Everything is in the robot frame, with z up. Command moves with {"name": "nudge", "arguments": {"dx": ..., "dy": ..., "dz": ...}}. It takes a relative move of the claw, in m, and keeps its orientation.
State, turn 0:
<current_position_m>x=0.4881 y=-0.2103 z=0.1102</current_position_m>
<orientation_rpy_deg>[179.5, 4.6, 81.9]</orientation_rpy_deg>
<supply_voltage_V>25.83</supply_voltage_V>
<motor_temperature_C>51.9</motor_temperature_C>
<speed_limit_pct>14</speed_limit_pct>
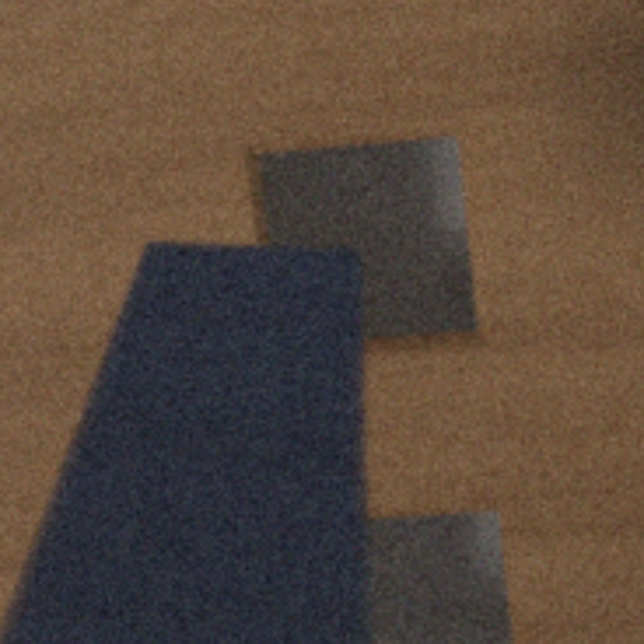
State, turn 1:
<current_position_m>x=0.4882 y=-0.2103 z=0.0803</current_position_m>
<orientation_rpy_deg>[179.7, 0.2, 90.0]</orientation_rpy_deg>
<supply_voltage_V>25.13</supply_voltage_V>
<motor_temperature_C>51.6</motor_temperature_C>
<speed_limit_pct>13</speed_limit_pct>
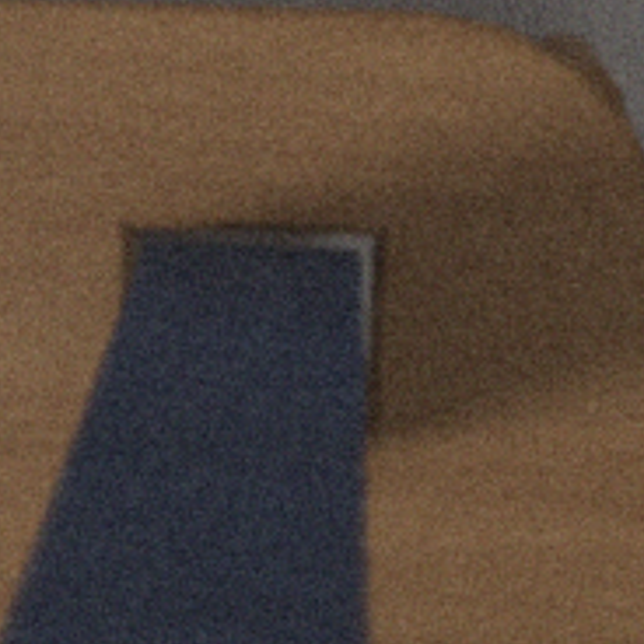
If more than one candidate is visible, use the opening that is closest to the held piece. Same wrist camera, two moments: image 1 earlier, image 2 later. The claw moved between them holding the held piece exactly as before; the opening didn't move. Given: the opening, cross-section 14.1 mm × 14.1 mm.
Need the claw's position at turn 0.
x=0.4881 y=-0.2103 z=0.1102
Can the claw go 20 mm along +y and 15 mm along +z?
{"name": "nudge", "arguments": {"dx": 0.0000, "dy": 0.0200, "dz": 0.0150}}
